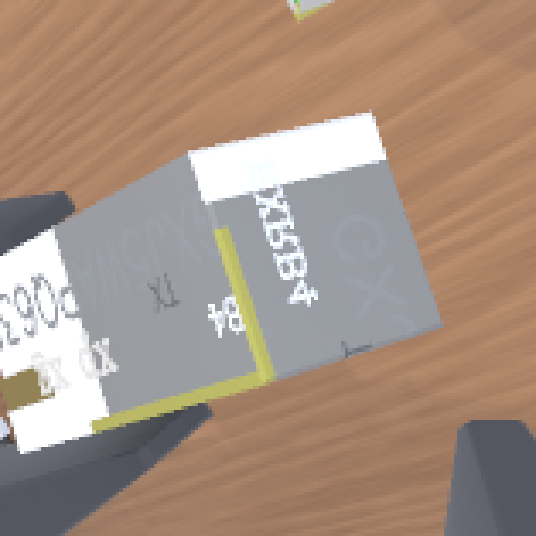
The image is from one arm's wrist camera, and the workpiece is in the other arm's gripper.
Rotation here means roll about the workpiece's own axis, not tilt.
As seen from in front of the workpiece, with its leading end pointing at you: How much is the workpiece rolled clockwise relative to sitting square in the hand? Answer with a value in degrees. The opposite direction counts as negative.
19

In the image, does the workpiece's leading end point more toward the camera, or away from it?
toward
